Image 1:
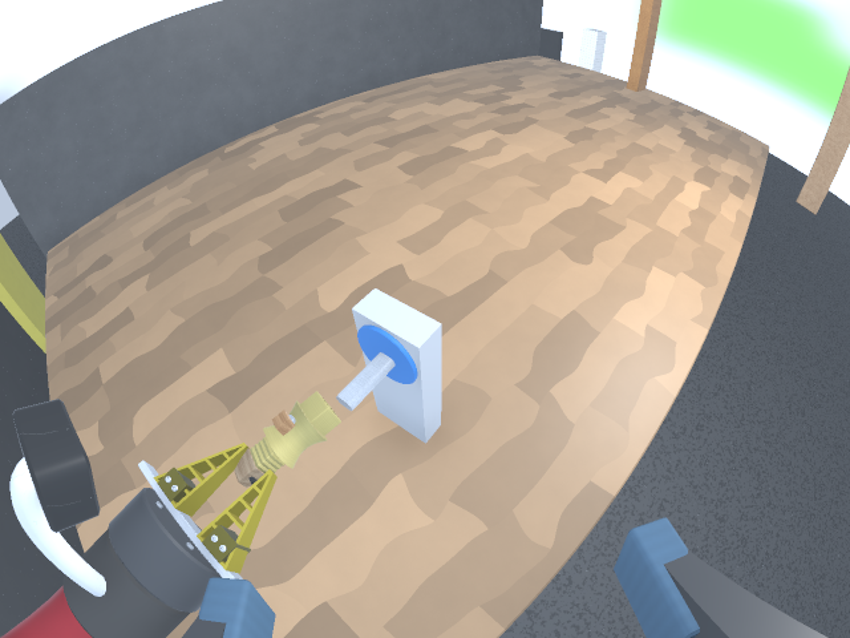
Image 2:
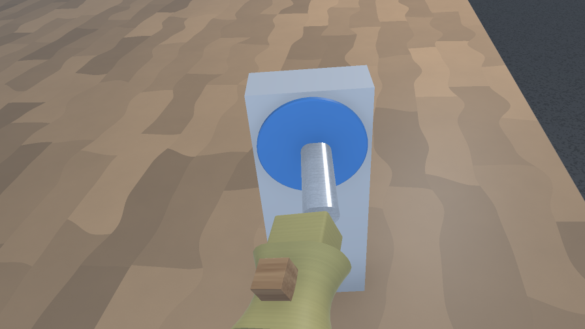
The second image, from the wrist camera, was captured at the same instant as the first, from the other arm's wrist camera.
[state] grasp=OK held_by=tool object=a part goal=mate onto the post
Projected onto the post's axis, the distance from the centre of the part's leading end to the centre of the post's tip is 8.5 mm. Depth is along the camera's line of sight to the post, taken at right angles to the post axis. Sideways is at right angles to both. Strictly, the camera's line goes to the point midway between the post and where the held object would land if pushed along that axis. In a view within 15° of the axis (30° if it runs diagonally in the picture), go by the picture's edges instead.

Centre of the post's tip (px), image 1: (344, 403)
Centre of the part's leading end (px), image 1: (329, 406)
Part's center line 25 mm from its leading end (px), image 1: (299, 430)
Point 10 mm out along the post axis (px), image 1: (333, 414)
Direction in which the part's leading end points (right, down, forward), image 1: [0.75, -0.61, 0.26]
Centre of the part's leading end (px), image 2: (308, 226)
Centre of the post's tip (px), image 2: (321, 216)
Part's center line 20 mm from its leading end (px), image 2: (297, 274)
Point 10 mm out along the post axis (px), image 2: (322, 234)
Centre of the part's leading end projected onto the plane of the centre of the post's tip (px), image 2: (308, 210)
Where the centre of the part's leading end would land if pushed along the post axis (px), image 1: (337, 397)
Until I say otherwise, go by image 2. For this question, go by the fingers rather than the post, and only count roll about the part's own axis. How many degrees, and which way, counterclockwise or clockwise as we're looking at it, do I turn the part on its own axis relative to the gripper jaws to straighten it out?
26 degrees clockwise
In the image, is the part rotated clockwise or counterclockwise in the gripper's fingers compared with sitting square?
counterclockwise
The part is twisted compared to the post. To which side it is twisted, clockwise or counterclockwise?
Counterclockwise
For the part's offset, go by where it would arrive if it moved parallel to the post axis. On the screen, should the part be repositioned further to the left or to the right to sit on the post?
It should be repositioned further to the right.
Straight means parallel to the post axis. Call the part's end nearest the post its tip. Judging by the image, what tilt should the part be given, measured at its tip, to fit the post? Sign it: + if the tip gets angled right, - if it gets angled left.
-13°
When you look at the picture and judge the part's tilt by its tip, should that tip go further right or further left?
The tip should go further left.
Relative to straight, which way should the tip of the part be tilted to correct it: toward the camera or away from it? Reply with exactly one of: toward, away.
away
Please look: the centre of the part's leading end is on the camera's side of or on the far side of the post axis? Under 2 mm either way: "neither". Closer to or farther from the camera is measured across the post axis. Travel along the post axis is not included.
Camera's side
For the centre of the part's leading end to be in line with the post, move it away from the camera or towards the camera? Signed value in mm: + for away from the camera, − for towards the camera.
+3.2
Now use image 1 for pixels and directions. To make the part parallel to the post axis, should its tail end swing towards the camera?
Yes
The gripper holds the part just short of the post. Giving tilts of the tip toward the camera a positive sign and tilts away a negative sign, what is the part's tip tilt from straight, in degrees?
+15°
